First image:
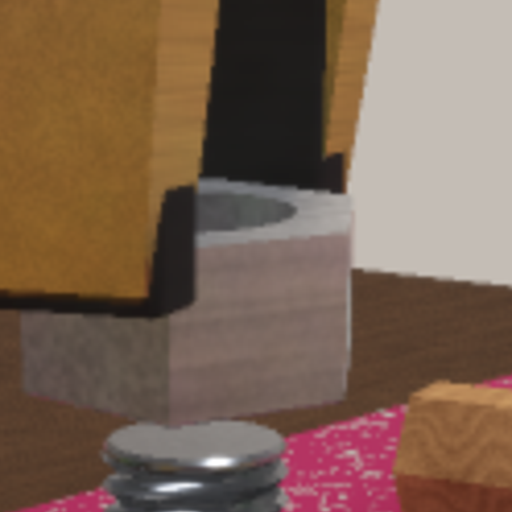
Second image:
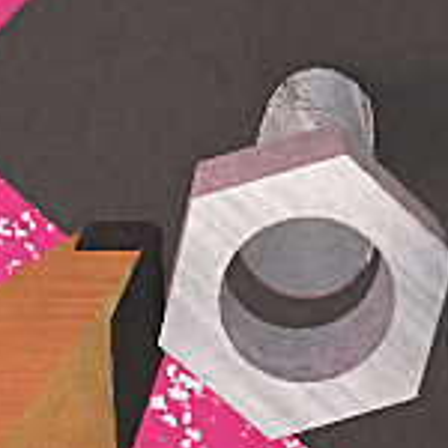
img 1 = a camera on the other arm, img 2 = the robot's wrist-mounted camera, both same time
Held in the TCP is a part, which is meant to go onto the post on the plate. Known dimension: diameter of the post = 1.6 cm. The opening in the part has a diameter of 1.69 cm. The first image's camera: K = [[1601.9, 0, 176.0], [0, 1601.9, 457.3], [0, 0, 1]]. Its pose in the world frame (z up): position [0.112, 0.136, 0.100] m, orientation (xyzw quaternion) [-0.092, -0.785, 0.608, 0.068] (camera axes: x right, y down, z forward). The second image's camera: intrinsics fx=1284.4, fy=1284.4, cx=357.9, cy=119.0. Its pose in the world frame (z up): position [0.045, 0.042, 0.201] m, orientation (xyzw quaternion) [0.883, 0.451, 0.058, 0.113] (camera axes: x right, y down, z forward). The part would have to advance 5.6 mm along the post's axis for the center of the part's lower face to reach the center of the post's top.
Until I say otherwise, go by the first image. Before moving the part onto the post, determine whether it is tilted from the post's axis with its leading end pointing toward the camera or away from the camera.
Away

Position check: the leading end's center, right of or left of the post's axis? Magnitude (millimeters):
0.2 mm left

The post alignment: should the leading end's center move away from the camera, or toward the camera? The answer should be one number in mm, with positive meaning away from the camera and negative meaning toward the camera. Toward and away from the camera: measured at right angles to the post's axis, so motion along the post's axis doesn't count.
-0.4

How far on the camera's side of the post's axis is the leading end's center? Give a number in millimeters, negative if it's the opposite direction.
-0.4
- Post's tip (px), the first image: [195, 438]
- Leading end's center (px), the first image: [193, 372]
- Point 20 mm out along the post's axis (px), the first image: [194, 198]
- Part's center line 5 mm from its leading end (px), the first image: [192, 314]
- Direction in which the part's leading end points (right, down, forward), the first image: [0.01, 0.94, 0.34]
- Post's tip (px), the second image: [305, 234]
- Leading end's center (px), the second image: [301, 254]
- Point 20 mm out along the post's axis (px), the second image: [297, 305]
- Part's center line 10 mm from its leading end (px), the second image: [305, 287]
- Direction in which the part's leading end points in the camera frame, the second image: [-0.09, -0.22, 0.97]
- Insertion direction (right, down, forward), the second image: [0.00, -0.25, 0.97]
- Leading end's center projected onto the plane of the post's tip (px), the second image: [303, 236]
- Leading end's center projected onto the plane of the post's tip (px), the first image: [193, 437]

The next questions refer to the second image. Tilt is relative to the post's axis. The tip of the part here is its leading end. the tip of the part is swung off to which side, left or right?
left

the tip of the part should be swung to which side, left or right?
right

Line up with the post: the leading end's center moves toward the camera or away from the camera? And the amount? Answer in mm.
0.3 mm toward
